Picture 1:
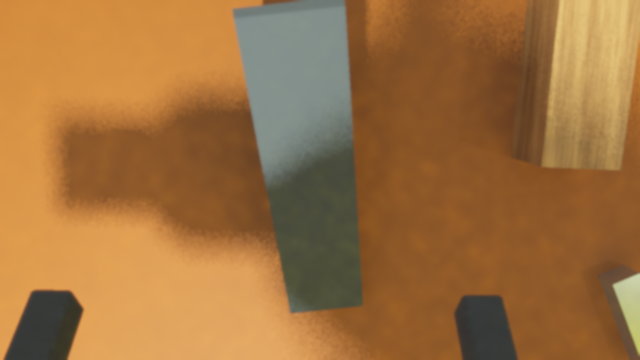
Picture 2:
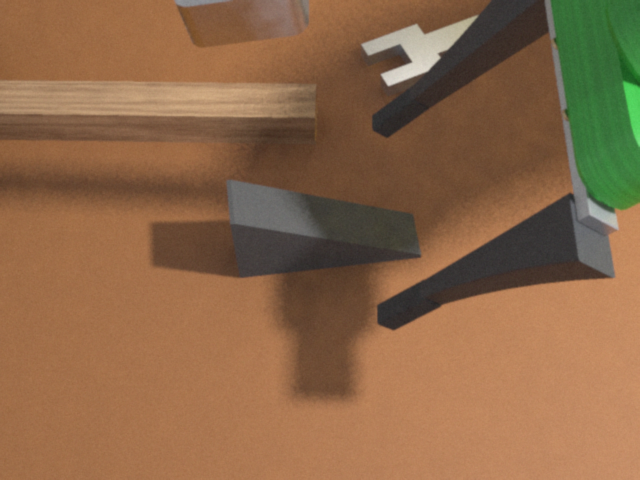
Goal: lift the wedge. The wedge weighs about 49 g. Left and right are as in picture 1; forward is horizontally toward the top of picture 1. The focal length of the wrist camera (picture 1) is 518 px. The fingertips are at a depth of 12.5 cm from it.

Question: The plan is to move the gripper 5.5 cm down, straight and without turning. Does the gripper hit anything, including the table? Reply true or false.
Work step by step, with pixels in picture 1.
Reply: Path of the gripper's tip: [269, 302] to [282, 240]
Height above the table: 4.2 cm to -1.3 cm
After 4.0 cm, a finger hits the table at [446, 263].
Answer: true

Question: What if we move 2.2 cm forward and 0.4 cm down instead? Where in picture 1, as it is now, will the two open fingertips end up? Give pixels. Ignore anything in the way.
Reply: [79, 207] and [456, 213]

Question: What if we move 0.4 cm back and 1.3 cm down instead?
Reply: [101, 295] and [443, 299]

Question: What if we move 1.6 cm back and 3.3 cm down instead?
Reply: [131, 307] and [425, 310]

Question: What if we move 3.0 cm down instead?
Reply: [124, 261] and [430, 265]

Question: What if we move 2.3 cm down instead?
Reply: [116, 268] and [435, 272]
